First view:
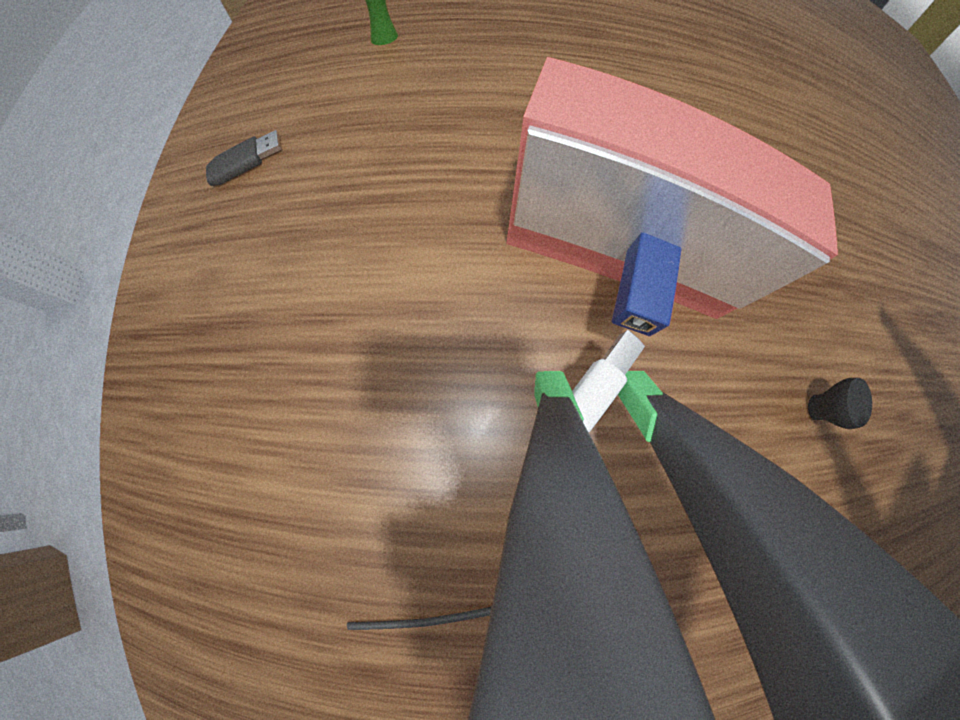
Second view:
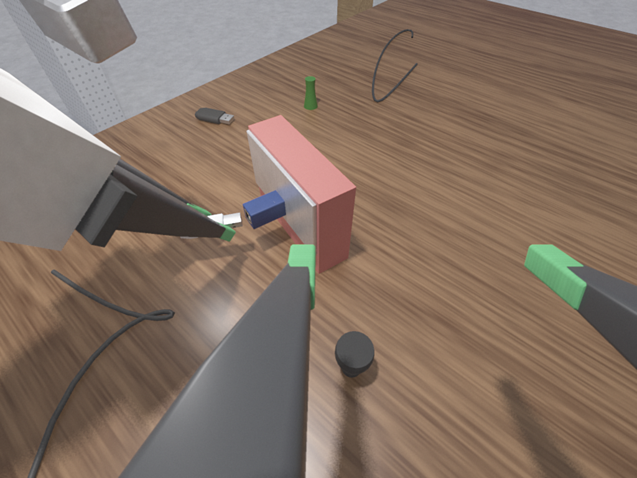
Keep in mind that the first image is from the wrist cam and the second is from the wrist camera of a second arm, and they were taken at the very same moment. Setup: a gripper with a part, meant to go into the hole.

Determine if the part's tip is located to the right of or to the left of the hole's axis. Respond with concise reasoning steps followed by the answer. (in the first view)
Tip at x=632, y=339, hole at x=639, y=324
Gap along the axis ≈ 4.9 mm
Pushed straight in, it lands at x=636, y=324
Its miss has a component of 3.1 px left
Scale that way ≈ 3.23 px/mm
Offset = 3.1 / 3.23 = 1.0 mm
Answer: left
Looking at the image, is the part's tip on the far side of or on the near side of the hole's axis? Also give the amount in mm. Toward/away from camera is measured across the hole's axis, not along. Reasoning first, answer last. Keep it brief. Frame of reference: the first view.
The first view: tip at x=632, y=339, hole at x=639, y=324
The second view: tip at x=241, y=220, hole at x=248, y=216
Let g be the gap along the axis, d the offset away from the first view's camera, and s the offset to the right in the first view
s ≈ -1.0 mm
In the first view it looks 4.9 mm out along the axis: 0.94 g + 0.34 d = 4.9
In the second view it looks 0.2 mm across the axis (down is positive): 0.87 d + 0.49 s = 0.2
Solving: g = 4.9 mm, d = 0.8 mm
Answer: 0.8 mm to the far side
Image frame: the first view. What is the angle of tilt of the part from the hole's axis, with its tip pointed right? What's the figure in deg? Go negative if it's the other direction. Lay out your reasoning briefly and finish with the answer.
Tip at x=632, y=339
20 mm back along its center line: x=594, y=392
If it were straight, that would be at x=616, y=403
The difference has a component of 24.2 px left
At about 3.38 px/mm, that's 24.2 / 3.38 = 7.2 mm
Its rear end leans asin(7.2 / 20) = 21° that way, so its tip points right
Answer: 21
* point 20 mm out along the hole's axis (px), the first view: x=624, y=387
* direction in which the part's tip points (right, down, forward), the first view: [0.63, -0.77, 0.07]
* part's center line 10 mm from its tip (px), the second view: x=227, y=222
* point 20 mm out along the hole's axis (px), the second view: x=221, y=228
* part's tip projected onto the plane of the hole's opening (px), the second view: x=247, y=217
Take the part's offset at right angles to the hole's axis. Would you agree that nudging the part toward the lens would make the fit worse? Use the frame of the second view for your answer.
No
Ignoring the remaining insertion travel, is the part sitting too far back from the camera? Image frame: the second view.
Yes.
